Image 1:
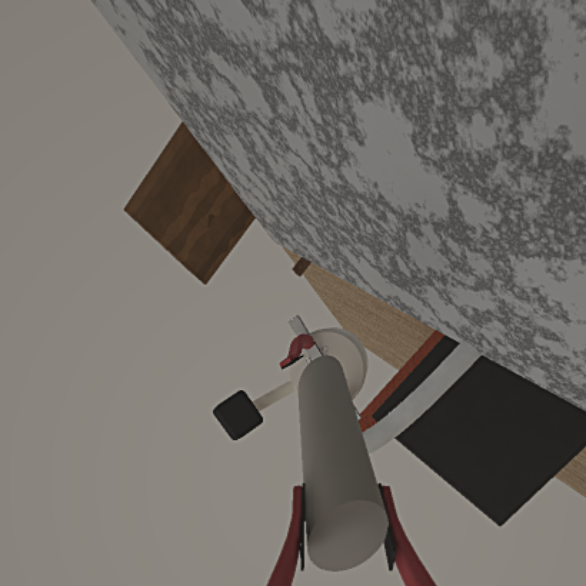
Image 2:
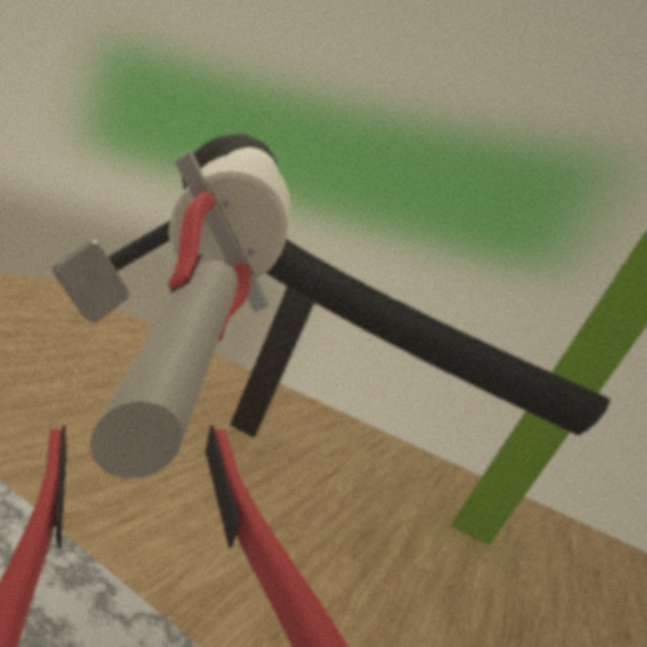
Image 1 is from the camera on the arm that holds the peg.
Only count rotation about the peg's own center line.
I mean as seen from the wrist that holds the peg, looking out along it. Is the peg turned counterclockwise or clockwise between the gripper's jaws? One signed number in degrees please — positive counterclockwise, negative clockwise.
-20

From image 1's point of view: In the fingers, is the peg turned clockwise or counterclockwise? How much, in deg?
20° clockwise

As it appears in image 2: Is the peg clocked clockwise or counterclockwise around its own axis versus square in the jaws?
Counterclockwise
